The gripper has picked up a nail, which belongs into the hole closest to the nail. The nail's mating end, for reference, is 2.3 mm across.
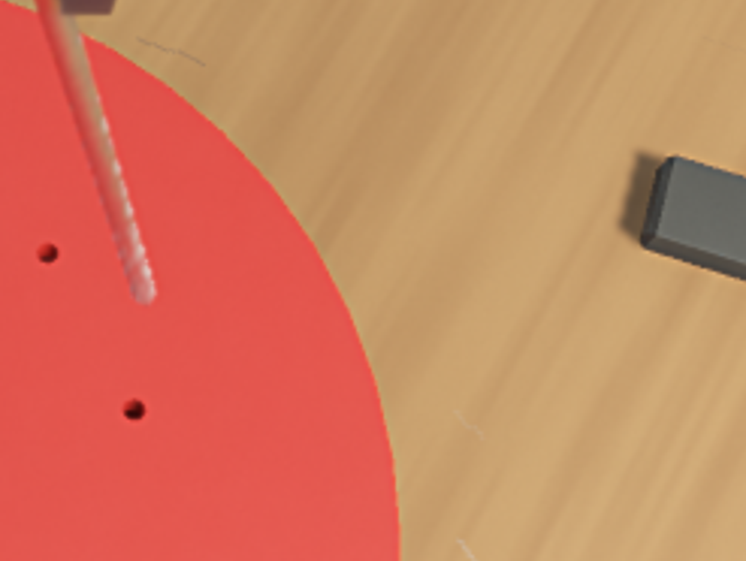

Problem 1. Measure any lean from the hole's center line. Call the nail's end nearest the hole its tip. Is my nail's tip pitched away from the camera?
Yes.

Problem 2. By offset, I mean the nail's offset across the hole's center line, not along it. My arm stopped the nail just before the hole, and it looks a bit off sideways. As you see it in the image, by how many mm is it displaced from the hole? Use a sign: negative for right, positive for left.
+1.3 mm

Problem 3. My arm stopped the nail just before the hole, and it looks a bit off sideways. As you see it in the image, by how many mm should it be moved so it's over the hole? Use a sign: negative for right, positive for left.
-1.3 mm

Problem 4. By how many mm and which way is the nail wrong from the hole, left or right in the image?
1.3 mm left

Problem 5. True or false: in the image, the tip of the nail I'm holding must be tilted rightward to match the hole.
False

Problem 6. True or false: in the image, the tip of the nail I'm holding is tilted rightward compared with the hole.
True

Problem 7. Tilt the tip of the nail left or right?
Left
